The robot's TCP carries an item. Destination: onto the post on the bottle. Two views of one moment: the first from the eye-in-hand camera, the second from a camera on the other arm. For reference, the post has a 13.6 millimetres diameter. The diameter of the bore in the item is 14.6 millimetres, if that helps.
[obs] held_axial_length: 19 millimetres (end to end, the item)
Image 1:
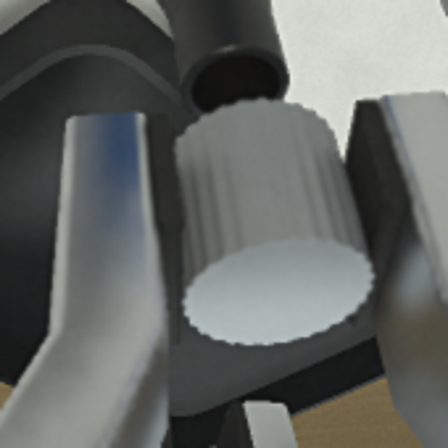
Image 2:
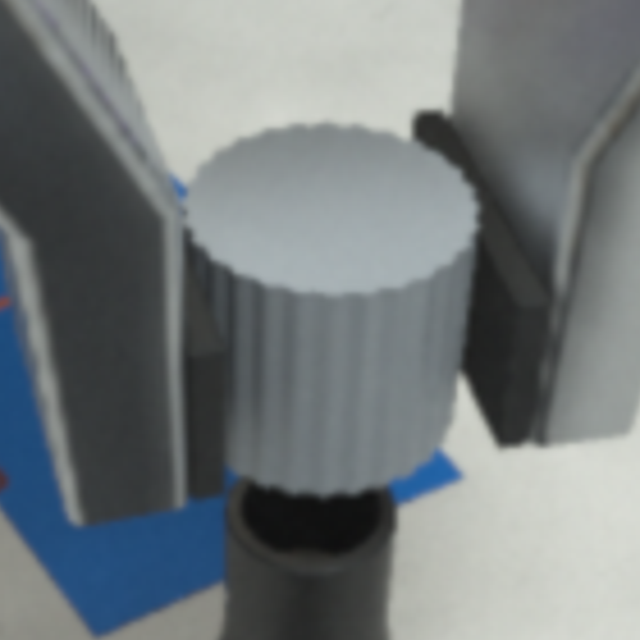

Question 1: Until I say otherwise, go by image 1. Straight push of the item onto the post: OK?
Yes. It's lined up and straight, so slide it straight on.
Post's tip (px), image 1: (236, 88)
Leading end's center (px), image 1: (252, 160)
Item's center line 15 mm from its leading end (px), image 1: (274, 267)
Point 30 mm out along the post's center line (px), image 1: (276, 293)
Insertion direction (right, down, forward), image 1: [-0.05, -0.69, 0.73]
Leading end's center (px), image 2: (320, 400)
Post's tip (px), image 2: (311, 507)
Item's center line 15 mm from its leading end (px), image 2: (328, 243)
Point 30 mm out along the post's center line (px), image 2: (326, 205)
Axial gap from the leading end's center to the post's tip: 12 mm
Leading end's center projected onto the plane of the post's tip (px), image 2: (315, 508)
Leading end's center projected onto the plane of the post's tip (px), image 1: (238, 89)
